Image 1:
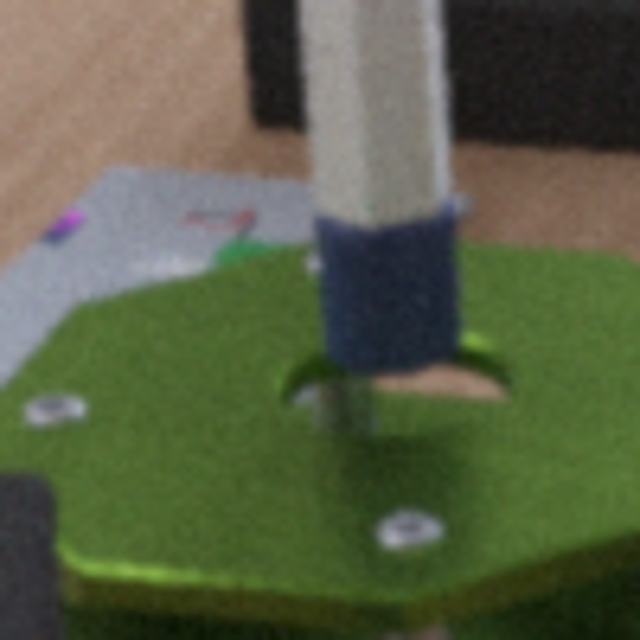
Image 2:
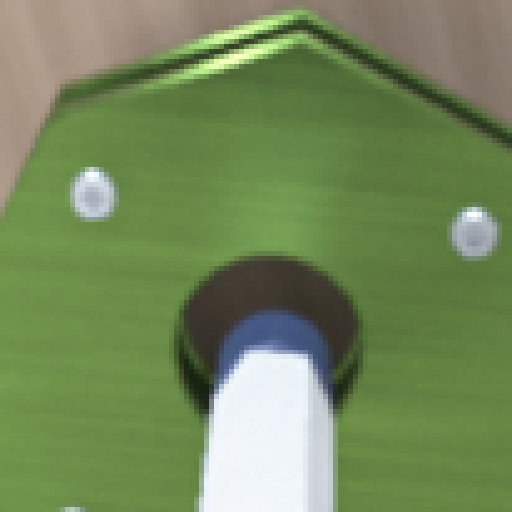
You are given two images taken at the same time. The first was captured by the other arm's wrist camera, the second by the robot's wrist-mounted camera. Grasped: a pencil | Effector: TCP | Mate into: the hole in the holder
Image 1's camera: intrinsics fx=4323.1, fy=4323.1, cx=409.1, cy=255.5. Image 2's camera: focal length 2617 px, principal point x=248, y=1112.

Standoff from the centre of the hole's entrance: 2.7 mm
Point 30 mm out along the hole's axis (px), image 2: x=262, y=447
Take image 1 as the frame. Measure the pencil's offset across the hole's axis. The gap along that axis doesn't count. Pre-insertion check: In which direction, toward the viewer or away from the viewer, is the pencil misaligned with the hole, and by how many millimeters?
Toward the viewer, 0.8 mm
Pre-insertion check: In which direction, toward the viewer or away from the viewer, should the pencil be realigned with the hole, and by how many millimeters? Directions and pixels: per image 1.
Away from the viewer, 0.8 mm
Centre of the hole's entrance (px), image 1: x=394, y=381
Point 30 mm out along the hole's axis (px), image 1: x=367, y=10
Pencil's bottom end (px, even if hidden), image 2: x=275, y=365
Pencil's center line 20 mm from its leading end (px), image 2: x=271, y=428
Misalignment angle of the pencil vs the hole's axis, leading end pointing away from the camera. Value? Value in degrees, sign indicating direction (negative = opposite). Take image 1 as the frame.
0
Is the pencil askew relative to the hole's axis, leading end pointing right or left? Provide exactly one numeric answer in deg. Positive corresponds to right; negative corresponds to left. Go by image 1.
0
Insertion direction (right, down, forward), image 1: [0.06, 0.91, 0.41]
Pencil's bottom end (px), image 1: x=394, y=353
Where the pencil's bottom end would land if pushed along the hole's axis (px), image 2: x=275, y=357
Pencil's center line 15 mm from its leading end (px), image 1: x=381, y=170
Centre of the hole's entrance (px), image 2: x=269, y=351
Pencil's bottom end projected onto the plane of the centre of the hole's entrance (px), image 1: x=397, y=385
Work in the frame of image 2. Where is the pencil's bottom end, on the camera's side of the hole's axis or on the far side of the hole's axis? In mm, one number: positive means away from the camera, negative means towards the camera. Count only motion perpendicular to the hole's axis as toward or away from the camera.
0.5
